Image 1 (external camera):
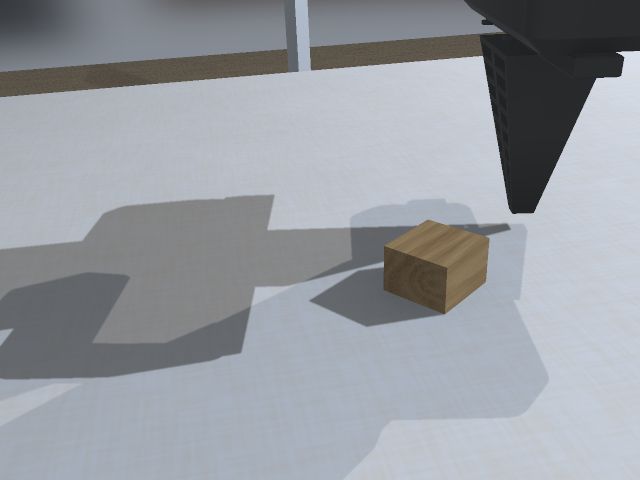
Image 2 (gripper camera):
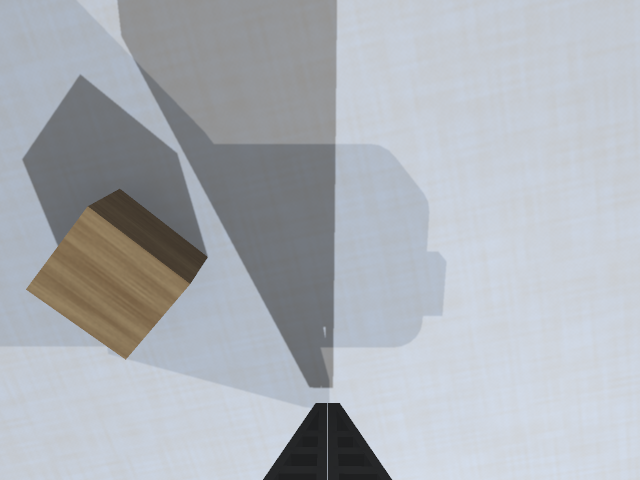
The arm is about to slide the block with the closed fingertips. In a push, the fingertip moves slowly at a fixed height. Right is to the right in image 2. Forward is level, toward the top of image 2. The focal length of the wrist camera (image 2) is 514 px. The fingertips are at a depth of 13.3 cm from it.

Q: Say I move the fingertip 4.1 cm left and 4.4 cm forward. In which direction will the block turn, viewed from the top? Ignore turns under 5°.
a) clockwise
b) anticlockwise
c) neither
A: b
